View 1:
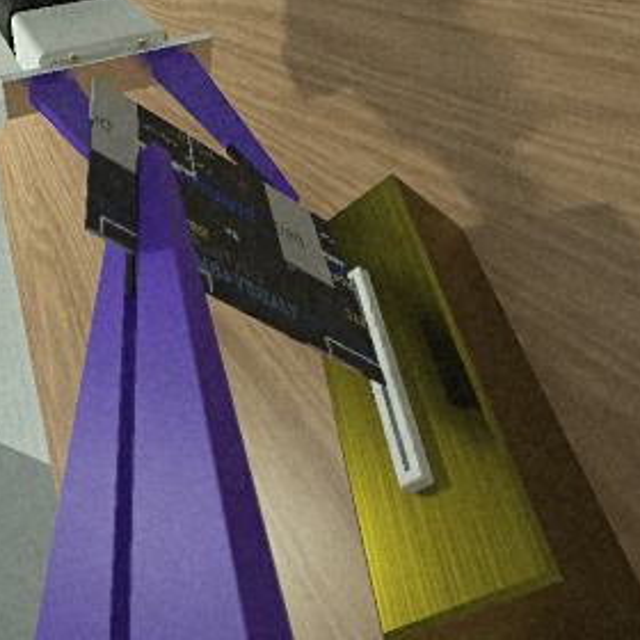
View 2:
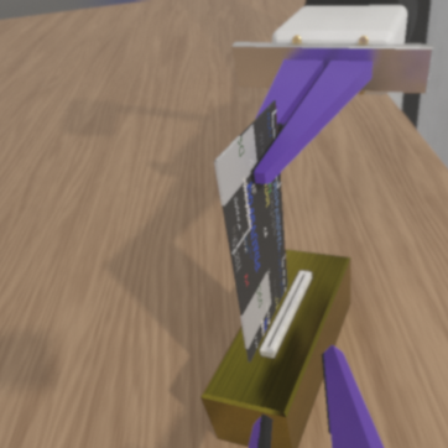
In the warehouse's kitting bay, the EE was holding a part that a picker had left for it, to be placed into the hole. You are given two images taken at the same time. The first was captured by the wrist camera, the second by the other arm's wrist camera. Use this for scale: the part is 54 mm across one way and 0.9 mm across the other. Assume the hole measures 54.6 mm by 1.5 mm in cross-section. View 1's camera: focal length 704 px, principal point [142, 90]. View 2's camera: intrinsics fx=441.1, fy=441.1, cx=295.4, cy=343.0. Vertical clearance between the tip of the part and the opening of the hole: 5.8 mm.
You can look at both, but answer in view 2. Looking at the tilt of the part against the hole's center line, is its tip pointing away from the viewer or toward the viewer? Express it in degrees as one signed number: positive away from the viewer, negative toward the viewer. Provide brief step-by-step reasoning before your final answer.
If it were straight, the part would be seen about 46° from end-on
It's seen about 48° from end-on
Its rear end leans 48 - 46 = 2° away from the viewer, so its tip points toward the viewer
So: -2
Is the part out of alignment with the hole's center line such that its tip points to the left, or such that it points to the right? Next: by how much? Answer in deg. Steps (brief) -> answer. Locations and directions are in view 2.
Tip at [269, 320]
50 mm back along its center line: [259, 224]
If it were straight, that would be at [253, 227]
The difference has a component of 6.5 px to the right
At about 2.61 px/mm, that's 6.5 / 2.61 = 2.5 mm
Its rear end leans asin(2.5 / 50) = 3° that way, so its tip points to the left
So: 3° left
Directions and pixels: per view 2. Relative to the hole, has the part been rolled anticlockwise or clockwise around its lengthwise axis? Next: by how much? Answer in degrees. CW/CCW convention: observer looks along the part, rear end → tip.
2° anticlockwise
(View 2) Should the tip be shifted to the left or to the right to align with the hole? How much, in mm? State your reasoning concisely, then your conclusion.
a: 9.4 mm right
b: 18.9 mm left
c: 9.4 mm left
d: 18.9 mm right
Tip at [269, 320], hole at [287, 307]
Gap along the axis ≈ 5.8 mm
Pushed straight in, it lands at [271, 329]
Its miss has a component of 19.3 px to the left
Scale that way ≈ 2.06 px/mm
Offset = 19.3 / 2.06 = 9.4 mm
So: a
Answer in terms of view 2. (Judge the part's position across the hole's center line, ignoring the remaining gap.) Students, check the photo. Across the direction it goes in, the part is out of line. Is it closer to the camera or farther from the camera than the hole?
Closer
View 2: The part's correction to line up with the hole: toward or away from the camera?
Away
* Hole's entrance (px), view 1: [376, 361]
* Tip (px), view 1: [353, 294]
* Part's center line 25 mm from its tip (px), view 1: [286, 255]
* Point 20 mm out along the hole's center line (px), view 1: [321, 327]
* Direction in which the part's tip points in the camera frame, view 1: [0.79, 0.50, 0.36]
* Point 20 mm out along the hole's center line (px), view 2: [283, 275]
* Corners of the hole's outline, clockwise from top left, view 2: [302, 274], [305, 274], [270, 346], [267, 345]
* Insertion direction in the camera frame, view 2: [0.08, 0.68, 0.73]
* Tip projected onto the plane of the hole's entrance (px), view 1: [368, 304]
